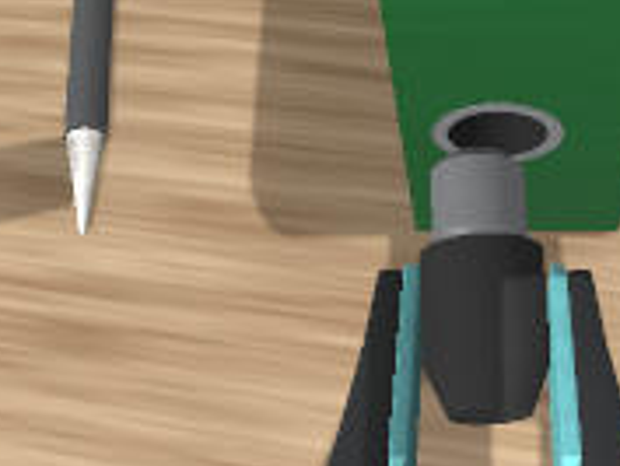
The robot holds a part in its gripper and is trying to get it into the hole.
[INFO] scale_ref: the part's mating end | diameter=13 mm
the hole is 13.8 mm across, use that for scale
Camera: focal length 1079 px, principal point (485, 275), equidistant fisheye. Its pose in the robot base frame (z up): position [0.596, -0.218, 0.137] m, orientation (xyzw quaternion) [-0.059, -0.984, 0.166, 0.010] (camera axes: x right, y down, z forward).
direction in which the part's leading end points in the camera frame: [-0.05, -0.95, 0.31]
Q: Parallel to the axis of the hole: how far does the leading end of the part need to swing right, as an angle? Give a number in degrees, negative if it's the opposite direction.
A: 3
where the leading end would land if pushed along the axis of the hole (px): (476, 152)
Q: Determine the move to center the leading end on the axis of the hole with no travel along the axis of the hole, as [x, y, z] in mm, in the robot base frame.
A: [-2.9, 0.4, 5.5]
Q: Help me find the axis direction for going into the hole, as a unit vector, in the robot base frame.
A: [-0.12, -0.99, 0.00]
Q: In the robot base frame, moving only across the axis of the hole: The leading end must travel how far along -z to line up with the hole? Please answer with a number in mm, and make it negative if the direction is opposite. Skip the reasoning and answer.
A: -6
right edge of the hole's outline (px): (548, 134)
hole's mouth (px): (497, 134)
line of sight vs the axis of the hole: 63°
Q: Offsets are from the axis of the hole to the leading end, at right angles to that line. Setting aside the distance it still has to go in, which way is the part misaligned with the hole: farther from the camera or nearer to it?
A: Farther
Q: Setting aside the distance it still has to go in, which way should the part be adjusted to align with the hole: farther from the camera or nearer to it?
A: Nearer
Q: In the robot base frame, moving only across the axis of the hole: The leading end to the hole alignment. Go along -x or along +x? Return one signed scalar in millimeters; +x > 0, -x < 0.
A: -3
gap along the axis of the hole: 1 mm
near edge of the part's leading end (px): (476, 146)
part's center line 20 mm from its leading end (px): (483, 297)
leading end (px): (476, 160)
